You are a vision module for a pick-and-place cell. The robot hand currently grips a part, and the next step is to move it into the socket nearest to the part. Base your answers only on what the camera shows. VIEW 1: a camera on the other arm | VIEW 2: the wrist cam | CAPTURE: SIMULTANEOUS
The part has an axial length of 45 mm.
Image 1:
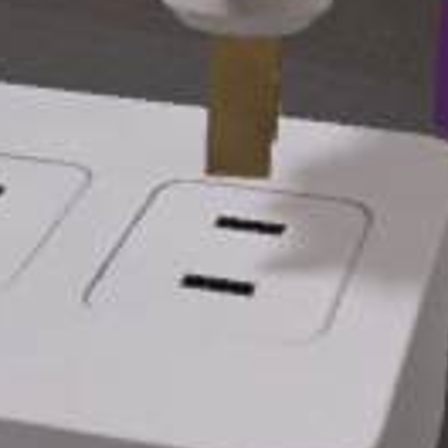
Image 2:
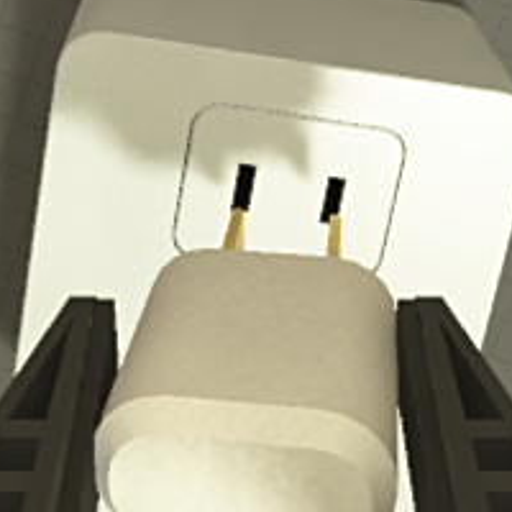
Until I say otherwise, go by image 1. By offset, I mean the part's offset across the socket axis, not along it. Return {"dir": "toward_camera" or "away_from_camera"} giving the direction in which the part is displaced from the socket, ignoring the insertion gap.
{"dir": "away_from_camera"}
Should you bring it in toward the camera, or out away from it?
In toward the camera
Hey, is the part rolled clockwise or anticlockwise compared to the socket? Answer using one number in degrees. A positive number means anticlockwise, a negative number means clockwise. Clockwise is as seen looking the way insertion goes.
10
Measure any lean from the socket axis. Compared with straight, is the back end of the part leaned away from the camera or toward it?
Away from the camera
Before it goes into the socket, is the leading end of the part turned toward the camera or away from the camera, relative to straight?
toward
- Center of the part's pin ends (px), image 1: (242, 158)
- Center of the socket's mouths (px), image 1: (234, 254)
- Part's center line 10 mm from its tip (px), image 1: (247, 61)
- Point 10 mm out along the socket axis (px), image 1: (236, 167)
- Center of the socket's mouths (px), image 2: (288, 194)
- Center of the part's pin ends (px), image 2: (287, 232)
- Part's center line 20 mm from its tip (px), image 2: (269, 327)
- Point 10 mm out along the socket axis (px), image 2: (292, 233)
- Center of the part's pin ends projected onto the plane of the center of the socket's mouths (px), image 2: (283, 190)
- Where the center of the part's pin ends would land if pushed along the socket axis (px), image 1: (240, 251)
